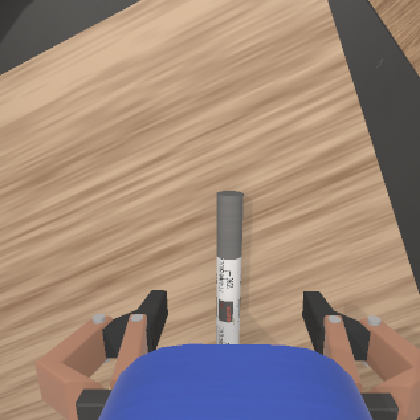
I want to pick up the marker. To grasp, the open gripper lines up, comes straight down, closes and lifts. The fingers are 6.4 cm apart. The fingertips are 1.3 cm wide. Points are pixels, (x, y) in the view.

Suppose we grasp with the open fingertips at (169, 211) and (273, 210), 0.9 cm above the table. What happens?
It's held firmly, and lifts cleanly.
